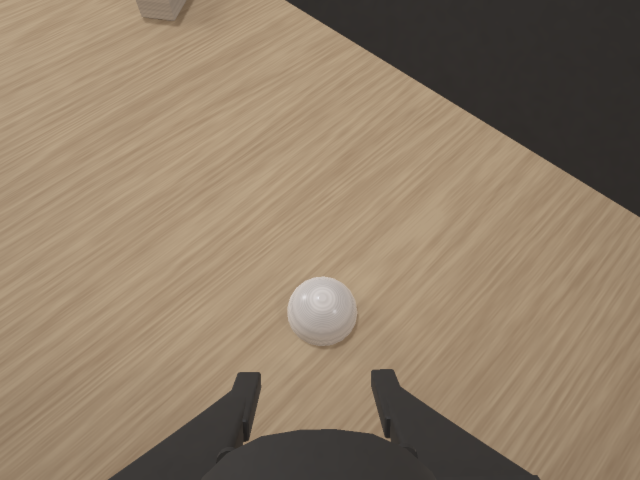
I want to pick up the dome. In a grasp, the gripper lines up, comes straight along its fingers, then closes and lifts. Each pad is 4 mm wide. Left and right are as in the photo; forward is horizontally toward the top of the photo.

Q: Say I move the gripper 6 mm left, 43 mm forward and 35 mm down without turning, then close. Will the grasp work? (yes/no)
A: no

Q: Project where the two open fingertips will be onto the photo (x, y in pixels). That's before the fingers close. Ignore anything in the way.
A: (263, 305) and (345, 304)

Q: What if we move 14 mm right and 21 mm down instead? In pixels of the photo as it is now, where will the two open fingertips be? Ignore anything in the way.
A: (301, 392) and (399, 390)

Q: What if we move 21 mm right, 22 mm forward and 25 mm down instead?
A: (318, 341) and (408, 339)

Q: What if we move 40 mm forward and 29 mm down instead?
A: (274, 306) and (359, 305)
